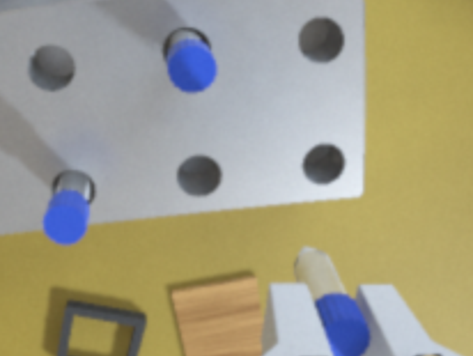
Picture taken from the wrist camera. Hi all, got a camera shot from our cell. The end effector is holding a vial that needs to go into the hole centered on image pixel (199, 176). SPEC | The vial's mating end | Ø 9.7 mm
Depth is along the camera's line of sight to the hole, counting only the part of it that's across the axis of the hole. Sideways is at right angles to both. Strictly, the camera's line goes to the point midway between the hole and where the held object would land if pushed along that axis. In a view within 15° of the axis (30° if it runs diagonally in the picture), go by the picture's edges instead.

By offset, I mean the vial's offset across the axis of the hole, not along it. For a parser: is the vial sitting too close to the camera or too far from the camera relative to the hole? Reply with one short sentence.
It is too far from the camera.
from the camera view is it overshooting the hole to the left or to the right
to the right
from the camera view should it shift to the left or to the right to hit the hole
to the left
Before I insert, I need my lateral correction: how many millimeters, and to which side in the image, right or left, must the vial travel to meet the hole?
21.9 mm, left
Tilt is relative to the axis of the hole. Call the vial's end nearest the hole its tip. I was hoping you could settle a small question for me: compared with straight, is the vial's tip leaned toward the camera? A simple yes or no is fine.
No
